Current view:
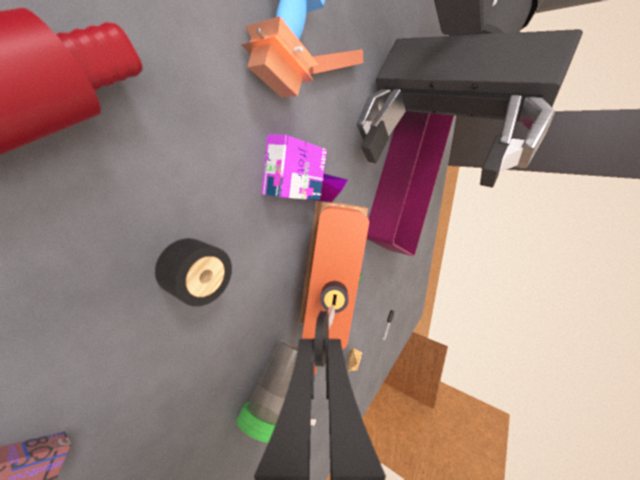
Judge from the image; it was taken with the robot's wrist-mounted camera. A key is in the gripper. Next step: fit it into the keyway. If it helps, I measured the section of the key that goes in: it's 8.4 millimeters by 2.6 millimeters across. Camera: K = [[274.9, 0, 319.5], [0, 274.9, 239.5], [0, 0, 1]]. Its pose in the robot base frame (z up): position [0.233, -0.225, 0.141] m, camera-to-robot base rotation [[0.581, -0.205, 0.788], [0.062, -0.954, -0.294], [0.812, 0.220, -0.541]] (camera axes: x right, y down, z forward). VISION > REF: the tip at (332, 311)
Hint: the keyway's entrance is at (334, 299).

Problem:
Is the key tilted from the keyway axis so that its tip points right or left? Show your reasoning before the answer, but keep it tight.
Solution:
Tip at (332, 311)
50 mm back along its center line: (320, 341)
If it were straight, that would be at (330, 357)
The difference has a component of 10.5 px left
At about 2.15 px/mm, that's 10.5 / 2.15 = 4.9 mm
Its back end leans asin(4.9 / 50) = 6° that way, so its tip points right
Answer: Right
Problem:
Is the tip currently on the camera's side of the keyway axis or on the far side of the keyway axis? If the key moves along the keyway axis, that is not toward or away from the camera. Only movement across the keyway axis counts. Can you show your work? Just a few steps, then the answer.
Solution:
Tip at (332, 311), keyway at (334, 299)
Gap along the axis ≈ 22.4 mm
Pushed straight in, it lands at (333, 297)
Its miss has a component of 1.8 px towards the camera
Scale that way ≈ 1.31 px/mm
Offset = 1.8 / 1.31 = 1.4 mm
Answer: Camera's side
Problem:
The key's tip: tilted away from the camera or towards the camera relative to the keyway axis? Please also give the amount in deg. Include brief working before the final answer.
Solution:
If it were straight, the key would be seen about 24° from end-on
It's seen about 17° from end-on
Its back end leans 24 - 17 = 7° towards the camera, so its tip points away from the camera
Answer: 7 degrees away
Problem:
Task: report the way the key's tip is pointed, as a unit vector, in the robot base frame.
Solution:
[0.87, -0.25, -0.41]
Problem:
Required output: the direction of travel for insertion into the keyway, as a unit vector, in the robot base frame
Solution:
[0.85, -0.12, -0.52]
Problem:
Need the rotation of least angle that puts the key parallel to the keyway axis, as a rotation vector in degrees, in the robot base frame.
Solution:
[5, 6, 6]
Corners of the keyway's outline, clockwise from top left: (333, 293), (337, 294), (335, 305), (331, 305)
